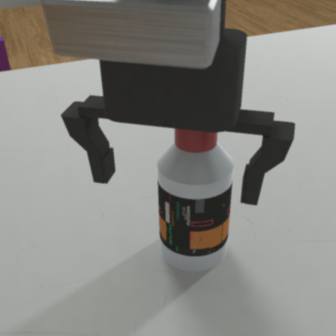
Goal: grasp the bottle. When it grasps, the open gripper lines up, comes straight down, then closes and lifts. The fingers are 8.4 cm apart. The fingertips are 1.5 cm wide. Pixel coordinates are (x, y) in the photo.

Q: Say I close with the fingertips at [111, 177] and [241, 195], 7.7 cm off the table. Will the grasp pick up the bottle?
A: No
